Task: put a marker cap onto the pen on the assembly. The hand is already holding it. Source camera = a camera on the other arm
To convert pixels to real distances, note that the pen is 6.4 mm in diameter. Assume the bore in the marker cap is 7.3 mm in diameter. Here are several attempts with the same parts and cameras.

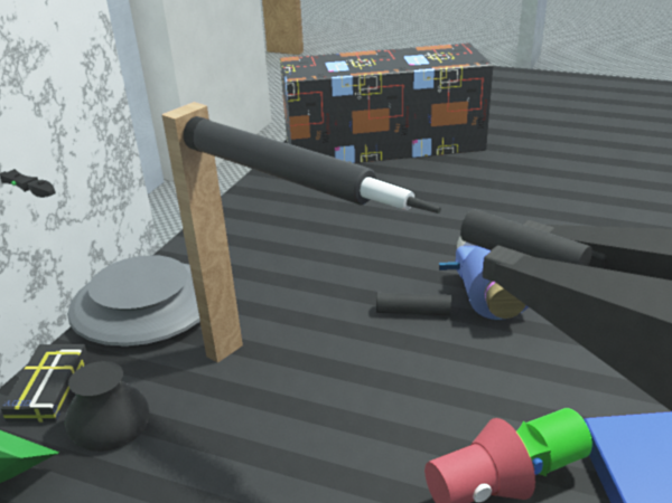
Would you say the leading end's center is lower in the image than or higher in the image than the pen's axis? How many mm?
lower, 1.4 mm
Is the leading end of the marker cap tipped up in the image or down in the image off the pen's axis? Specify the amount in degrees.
up, 1 degree
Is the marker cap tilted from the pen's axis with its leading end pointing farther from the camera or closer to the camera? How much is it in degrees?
0 degrees
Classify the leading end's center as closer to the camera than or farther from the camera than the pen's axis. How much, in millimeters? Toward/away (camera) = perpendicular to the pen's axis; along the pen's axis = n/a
farther, 0.9 mm
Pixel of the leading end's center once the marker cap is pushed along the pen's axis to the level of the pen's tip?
[439, 215]

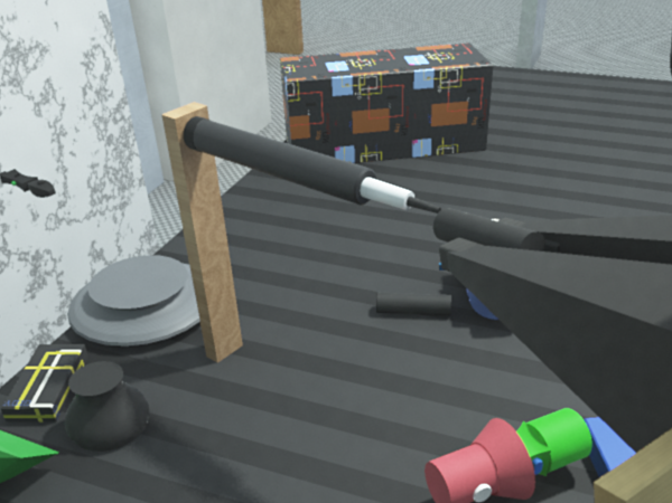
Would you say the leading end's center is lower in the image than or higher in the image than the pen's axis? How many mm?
lower, 3.3 mm
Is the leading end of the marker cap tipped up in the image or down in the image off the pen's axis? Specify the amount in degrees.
down, 1 degree
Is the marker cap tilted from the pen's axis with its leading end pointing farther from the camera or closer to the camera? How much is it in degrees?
farther, 21 degrees
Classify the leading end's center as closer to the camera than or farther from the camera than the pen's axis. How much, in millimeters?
farther, 3.0 mm
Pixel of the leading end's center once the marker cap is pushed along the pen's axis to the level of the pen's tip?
[440, 222]

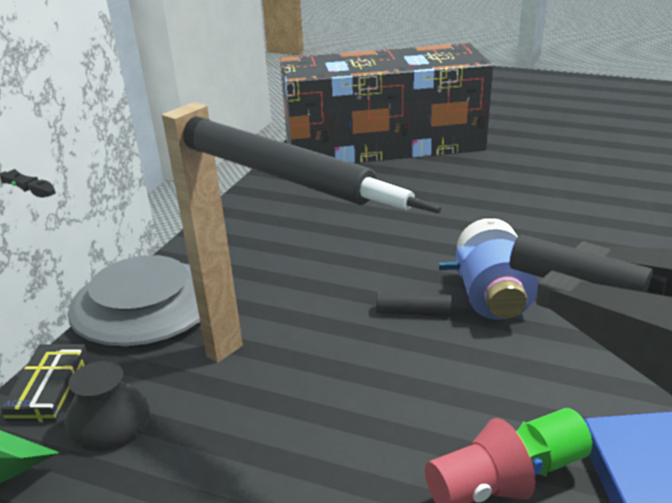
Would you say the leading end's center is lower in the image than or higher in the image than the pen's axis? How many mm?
lower, 4.4 mm
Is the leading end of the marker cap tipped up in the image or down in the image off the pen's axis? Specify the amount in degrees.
down, 3 degrees
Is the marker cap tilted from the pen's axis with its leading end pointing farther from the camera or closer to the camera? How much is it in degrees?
closer, 5 degrees
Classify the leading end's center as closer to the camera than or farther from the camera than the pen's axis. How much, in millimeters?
closer, 0.6 mm
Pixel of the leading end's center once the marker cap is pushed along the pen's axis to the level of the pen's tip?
[433, 224]

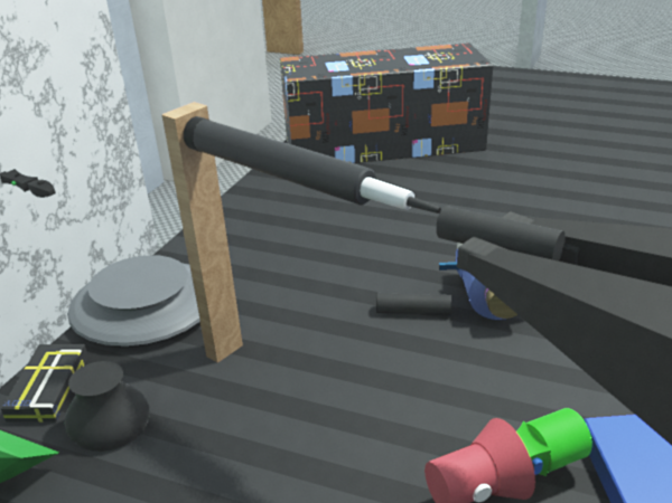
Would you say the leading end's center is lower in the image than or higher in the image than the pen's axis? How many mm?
lower, 2.9 mm
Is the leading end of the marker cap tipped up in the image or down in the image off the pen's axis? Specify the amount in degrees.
down, 5 degrees
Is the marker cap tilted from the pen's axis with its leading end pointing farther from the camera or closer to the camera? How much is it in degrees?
closer, 4 degrees
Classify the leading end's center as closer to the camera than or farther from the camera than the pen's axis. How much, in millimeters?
farther, 1.8 mm
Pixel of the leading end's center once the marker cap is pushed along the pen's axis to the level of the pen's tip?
[438, 220]

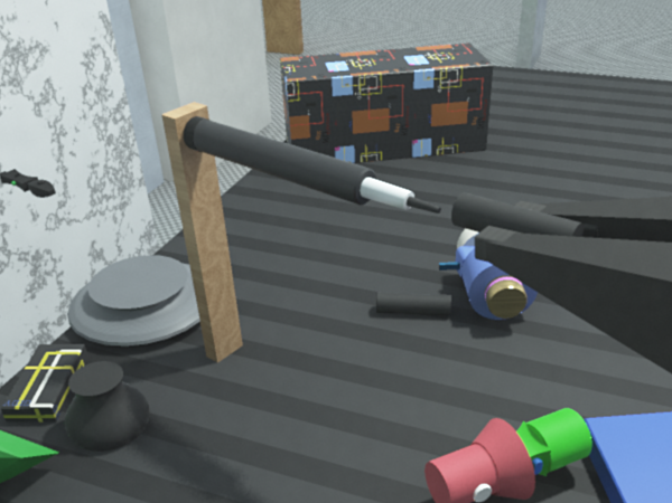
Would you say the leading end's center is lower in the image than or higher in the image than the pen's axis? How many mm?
higher, 2.2 mm
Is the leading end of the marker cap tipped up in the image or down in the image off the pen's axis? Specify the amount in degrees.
down, 2 degrees
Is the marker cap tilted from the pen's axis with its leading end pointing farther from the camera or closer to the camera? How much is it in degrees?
closer, 1 degree
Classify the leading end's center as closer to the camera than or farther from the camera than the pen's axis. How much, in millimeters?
closer, 1.1 mm
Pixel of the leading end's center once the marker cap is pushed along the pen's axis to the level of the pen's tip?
[440, 202]
